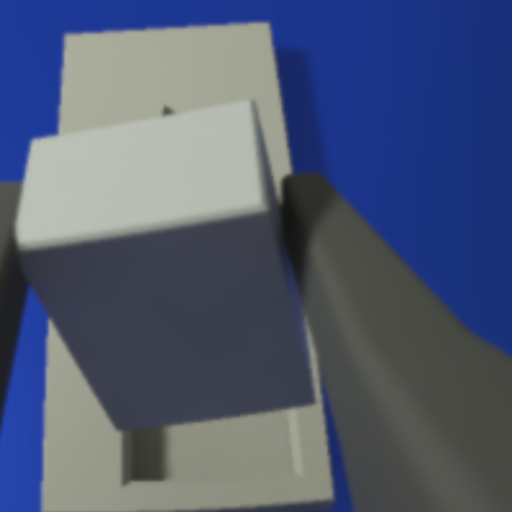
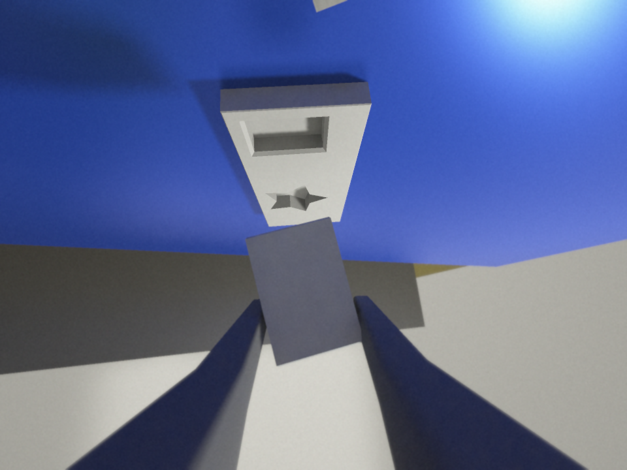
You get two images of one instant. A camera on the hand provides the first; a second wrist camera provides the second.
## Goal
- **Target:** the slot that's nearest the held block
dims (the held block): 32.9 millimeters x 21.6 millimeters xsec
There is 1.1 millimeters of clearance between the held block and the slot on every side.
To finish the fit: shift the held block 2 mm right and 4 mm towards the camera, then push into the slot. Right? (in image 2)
Not yet. That move goes the wrong way. Tilt the held block's rear end 11° left and 12° towards the camera, pivoting on its leading end. Shift the held block 2 mm right and 4 mm away from the camera. Then slide it straight in.
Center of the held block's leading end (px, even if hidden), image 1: x=213, y=368
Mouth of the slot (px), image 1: x=209, y=425
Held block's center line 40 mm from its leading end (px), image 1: x=153, y=212
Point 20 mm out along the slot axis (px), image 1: x=207, y=396
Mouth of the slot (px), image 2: x=287, y=138
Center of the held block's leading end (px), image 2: x=289, y=229
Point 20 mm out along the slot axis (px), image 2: x=289, y=176
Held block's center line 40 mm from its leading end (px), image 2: x=313, y=326
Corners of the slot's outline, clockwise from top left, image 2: x=244, y=123, x=325, y=119, x=323, y=150, x=254, y=154
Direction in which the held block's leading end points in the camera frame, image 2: [-0.26, -0.96, 0.07]
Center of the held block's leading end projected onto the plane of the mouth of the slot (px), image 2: x=283, y=132
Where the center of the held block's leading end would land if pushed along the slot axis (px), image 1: x=216, y=444
